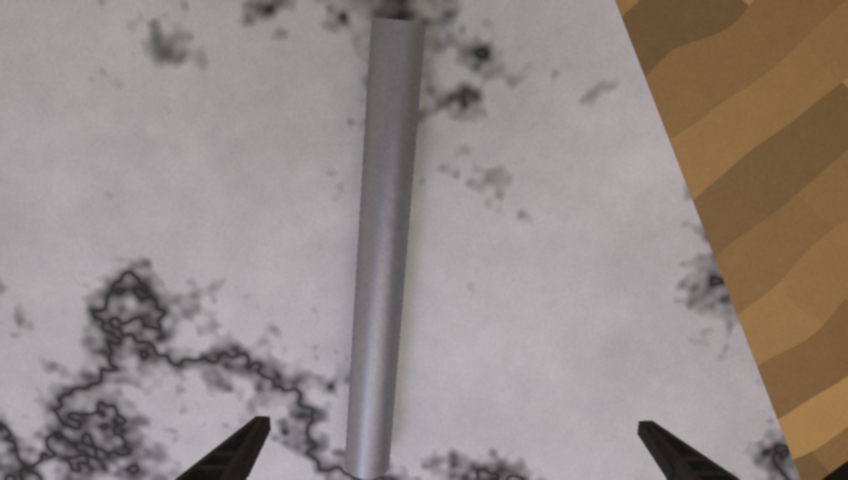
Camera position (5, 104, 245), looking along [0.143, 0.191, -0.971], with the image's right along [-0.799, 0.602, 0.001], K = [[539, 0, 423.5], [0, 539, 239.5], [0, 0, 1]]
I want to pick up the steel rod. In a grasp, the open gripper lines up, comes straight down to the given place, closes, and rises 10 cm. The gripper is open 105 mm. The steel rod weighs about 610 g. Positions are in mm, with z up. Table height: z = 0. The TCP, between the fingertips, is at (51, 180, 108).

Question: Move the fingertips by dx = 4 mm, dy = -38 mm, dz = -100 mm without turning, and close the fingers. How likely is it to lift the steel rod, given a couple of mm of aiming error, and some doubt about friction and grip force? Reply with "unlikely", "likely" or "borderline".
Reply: likely

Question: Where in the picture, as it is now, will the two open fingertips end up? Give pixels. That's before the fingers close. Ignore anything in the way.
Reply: (268, 243) and (500, 246)

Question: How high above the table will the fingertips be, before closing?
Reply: 8 mm

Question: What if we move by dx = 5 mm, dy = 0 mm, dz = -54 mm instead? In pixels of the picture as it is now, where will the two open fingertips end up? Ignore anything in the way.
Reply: (300, 349) and (572, 352)

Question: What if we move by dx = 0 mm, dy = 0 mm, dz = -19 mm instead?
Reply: (287, 388) and (614, 392)
